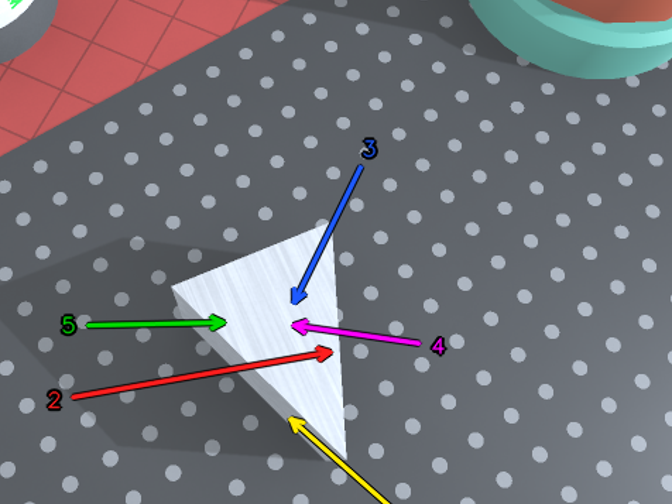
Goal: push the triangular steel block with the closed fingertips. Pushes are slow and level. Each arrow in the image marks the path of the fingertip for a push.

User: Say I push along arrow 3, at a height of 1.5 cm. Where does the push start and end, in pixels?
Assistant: From (360, 167) to (294, 301)

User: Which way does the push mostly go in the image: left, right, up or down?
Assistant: down

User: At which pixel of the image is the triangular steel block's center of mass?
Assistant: (277, 332)

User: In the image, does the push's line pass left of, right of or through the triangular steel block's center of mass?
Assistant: Through it

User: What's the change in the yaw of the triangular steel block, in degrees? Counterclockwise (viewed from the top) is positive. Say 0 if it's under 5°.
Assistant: 0
